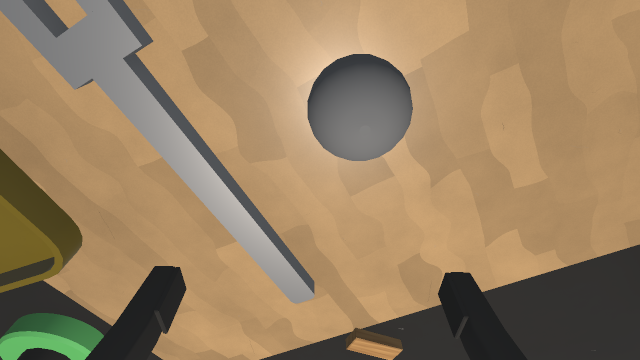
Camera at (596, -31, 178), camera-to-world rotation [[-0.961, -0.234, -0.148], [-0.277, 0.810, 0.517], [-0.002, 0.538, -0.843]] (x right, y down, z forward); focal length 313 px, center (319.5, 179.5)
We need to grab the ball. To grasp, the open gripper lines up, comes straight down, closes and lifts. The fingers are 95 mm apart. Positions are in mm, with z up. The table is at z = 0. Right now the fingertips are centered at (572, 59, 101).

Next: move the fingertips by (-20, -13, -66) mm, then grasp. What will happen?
The fingers miss it, and close on air.

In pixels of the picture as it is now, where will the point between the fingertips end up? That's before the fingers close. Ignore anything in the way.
(357, 172)

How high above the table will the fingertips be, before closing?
35 mm
